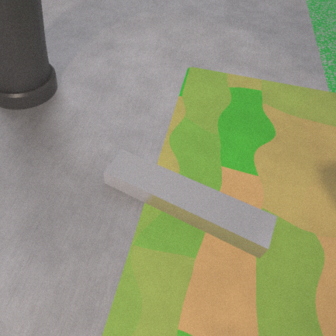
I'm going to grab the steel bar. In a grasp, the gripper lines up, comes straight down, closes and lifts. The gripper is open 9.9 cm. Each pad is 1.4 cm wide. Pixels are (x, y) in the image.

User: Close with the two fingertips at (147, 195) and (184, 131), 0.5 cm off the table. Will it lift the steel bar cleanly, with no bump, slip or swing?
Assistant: No
